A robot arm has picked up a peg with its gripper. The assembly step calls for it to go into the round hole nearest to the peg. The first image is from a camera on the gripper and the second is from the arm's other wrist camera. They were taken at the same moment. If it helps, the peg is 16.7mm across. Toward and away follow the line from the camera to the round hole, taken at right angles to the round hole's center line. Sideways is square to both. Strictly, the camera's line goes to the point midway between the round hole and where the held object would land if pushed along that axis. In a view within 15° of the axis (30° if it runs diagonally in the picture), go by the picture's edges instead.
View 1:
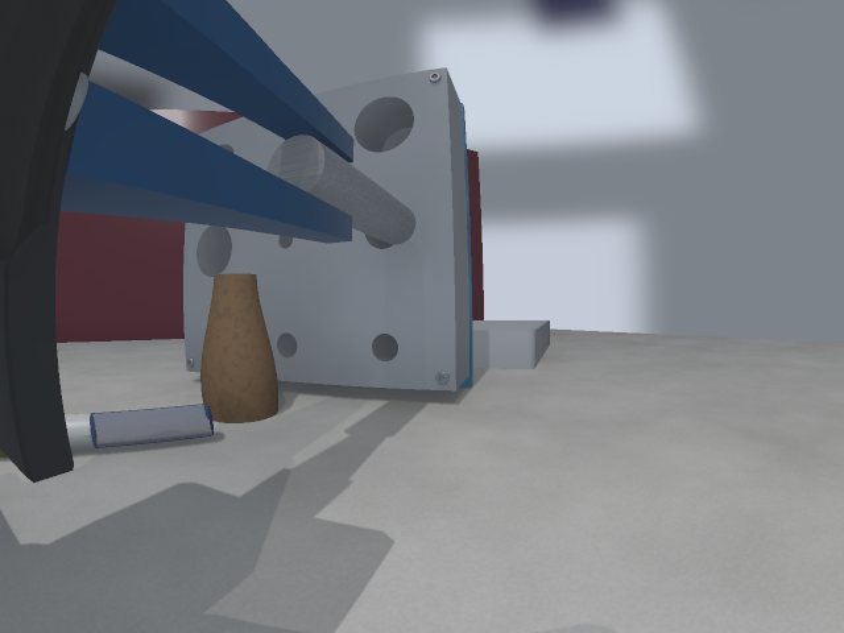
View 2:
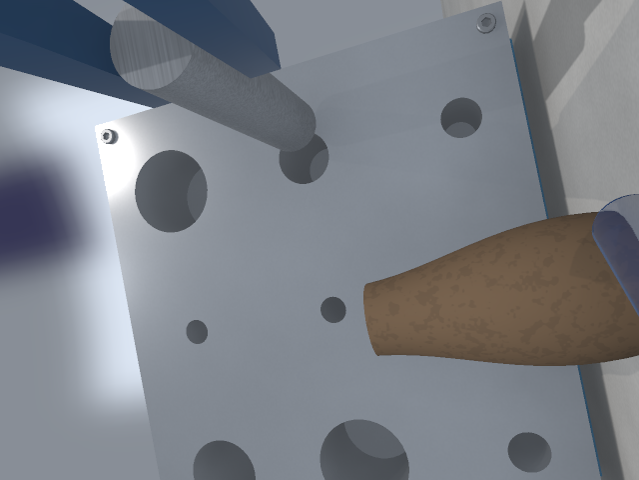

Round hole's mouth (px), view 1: [382, 229]
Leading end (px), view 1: [396, 224]
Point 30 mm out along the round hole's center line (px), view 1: [353, 214]
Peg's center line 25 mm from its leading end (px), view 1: [372, 210]
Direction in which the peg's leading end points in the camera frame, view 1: [0.27, -0.03, 0.96]
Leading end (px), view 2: [290, 125]
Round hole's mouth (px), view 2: [303, 157]
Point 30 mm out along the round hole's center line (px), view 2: [270, 143]
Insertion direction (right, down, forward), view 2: [0.27, -0.03, 0.96]
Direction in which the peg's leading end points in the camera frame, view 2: [0.27, -0.03, 0.96]
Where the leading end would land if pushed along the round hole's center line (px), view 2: [299, 130]
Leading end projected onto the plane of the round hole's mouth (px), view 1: [403, 228]

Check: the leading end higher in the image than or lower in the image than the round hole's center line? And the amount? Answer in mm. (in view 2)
7 mm higher

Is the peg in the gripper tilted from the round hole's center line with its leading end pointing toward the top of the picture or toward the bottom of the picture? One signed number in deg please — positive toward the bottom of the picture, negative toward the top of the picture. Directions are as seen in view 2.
0

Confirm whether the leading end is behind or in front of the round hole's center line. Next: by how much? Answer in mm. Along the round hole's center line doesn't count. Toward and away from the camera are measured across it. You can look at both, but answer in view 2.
6 mm behind

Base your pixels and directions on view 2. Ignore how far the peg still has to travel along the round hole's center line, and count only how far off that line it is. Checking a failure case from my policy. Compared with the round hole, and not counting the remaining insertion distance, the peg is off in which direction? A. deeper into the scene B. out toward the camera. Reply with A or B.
A
